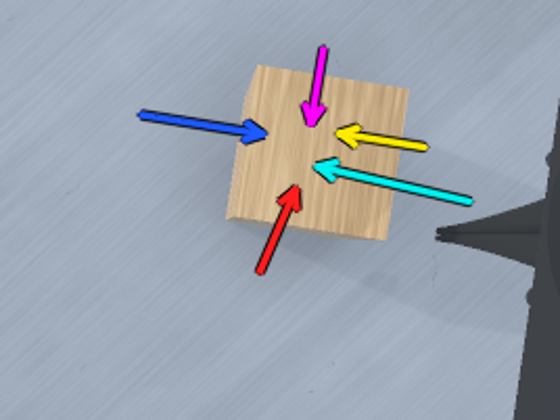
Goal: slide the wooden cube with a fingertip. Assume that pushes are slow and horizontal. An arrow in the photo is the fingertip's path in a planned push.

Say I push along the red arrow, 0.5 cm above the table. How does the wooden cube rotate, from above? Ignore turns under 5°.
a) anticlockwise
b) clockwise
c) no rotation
c
